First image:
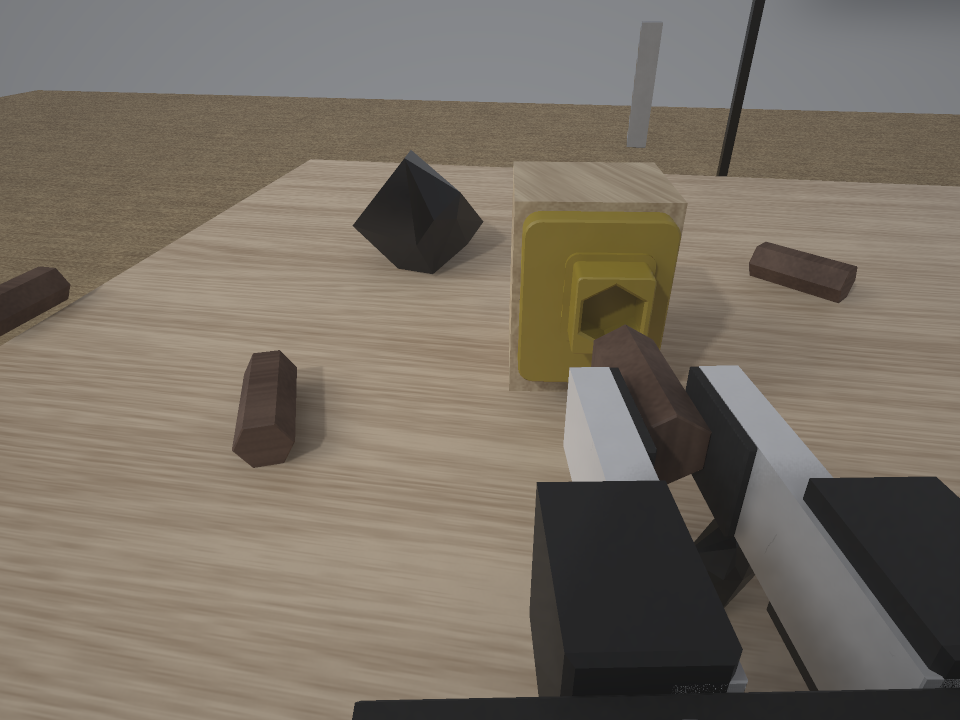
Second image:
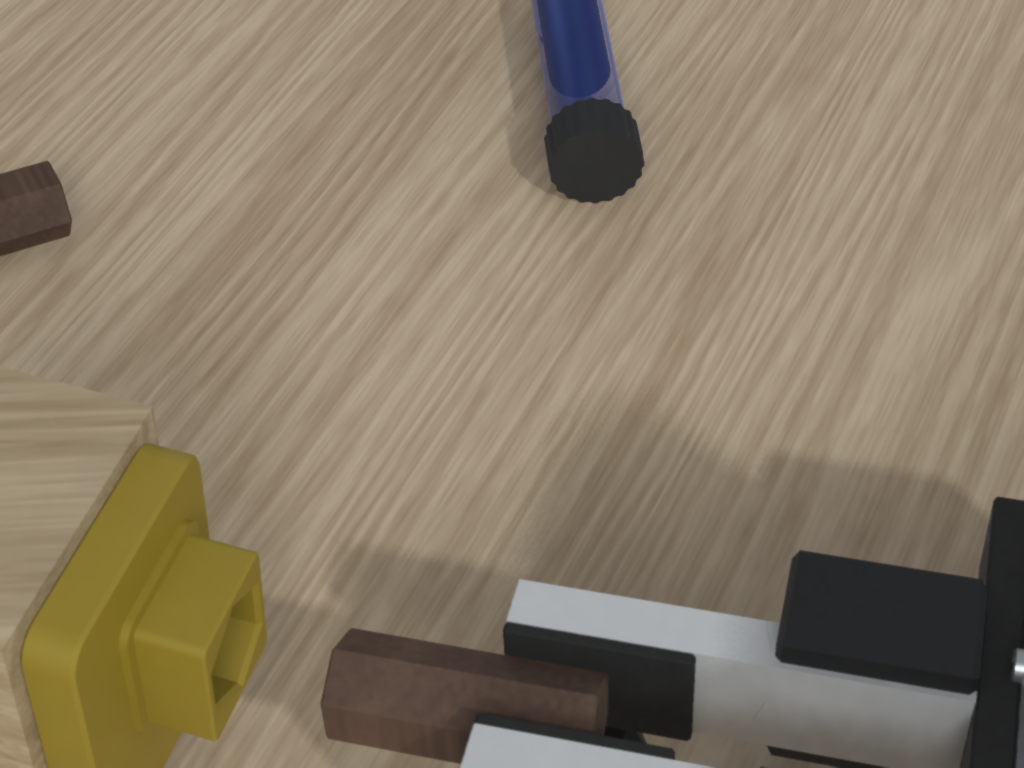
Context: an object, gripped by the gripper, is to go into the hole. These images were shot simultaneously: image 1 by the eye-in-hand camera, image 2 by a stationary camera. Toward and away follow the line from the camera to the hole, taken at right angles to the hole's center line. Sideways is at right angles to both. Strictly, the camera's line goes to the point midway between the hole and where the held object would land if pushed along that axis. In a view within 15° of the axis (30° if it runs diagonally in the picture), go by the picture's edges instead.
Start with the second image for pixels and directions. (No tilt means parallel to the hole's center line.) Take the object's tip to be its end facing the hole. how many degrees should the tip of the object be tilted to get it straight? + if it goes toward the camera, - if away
+1.6°
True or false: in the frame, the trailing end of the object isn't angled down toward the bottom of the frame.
True
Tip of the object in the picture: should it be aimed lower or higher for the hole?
higher
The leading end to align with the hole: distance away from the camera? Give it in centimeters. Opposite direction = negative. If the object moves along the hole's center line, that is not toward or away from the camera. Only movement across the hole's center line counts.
-0.14
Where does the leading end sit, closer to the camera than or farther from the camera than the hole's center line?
farther
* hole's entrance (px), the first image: [612, 318]
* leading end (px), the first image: [621, 354]
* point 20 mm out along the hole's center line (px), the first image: [624, 358]
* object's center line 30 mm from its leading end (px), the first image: [655, 423]
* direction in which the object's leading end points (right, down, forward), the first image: [-0.02, -0.47, 0.88]
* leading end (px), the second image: [337, 682]
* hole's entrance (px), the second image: [237, 647]
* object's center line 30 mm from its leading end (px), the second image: [534, 718]
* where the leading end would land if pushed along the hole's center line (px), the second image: [238, 654]
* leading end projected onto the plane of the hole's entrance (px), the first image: [611, 323]
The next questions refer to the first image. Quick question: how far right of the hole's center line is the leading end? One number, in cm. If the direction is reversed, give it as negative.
-0.06
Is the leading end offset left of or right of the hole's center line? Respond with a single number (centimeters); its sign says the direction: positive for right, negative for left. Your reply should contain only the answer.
-0.06
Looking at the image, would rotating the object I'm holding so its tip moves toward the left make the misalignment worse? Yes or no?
Yes
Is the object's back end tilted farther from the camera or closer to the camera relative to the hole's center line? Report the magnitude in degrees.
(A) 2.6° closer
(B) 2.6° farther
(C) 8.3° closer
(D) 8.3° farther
A
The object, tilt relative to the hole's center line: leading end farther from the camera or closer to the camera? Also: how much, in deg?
farther, 2.6°
